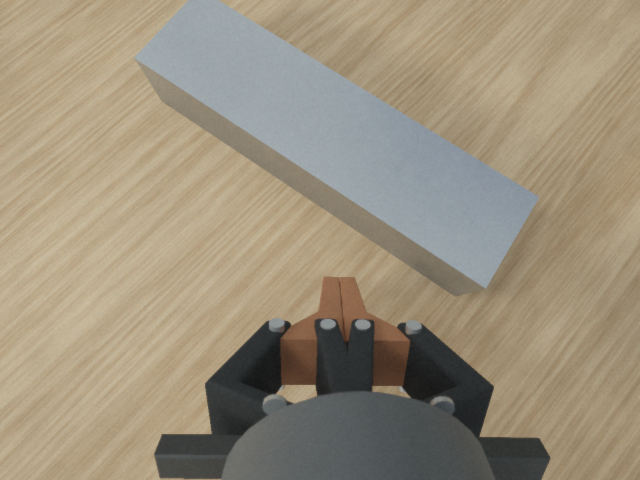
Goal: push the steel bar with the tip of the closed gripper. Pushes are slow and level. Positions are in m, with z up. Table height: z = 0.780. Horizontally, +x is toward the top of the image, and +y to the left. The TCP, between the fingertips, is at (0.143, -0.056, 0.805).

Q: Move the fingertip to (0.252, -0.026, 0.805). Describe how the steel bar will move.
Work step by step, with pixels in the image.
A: The push goes from (338, 297) to (267, 49).
In the image, it goes mostly up.
The center of mass is at (328, 143). Projected to the push's height, it's at (329, 133).
The push's line passes left of the center of mass.
Pushing up, left of the center of mass, turns it clockwise.
Answer: It slides, and turns clockwise by about 20° (seen from above).

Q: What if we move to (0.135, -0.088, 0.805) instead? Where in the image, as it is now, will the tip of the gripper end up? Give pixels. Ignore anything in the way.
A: (423, 318)

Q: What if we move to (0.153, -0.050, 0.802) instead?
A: (322, 273)

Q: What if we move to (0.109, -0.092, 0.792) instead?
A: (427, 387)

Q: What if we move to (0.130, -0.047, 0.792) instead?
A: (312, 331)
